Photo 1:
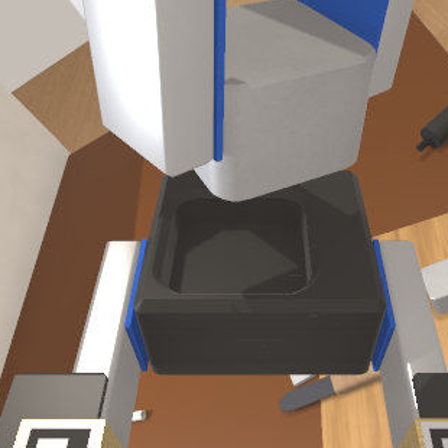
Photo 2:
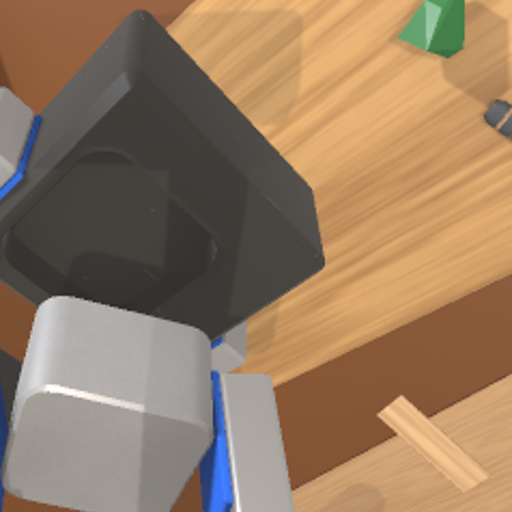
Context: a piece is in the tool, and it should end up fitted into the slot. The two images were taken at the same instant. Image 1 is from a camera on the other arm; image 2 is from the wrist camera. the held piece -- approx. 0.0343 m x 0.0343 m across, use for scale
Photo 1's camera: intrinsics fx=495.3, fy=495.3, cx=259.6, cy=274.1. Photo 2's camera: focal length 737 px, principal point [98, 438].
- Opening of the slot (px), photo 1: [237, 235]
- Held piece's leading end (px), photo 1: [259, 145]
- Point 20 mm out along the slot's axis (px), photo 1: [234, 174]
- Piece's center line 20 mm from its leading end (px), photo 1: [260, 54]
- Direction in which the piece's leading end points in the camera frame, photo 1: [-0.01, 0.69, 0.72]
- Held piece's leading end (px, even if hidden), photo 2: [109, 370]
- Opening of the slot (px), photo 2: [107, 256]
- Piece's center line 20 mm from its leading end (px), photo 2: [102, 448]
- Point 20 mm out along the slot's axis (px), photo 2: [99, 316]
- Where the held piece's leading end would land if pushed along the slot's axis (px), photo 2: [118, 278]
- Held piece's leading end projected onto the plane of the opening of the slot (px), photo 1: [259, 242]

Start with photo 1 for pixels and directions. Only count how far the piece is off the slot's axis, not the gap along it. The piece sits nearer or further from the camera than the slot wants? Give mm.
Nearer, 2.6 mm.

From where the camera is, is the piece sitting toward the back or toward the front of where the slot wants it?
front

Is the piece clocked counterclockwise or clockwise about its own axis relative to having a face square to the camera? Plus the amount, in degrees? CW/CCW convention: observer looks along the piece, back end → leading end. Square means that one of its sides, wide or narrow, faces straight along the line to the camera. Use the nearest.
Counterclockwise, 28°

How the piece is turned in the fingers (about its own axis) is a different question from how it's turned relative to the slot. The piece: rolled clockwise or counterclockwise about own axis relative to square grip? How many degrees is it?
Clockwise, 14°

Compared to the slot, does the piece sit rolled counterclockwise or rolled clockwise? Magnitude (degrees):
Counterclockwise, 28°

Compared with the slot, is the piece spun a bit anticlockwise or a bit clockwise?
anticlockwise

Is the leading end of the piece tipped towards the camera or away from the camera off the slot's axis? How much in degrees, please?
0°

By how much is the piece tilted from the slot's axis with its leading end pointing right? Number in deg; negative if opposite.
-1

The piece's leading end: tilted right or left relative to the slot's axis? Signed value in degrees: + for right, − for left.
-1

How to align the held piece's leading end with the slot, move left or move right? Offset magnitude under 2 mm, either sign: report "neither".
Left

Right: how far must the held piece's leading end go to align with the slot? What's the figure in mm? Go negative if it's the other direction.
-5.9
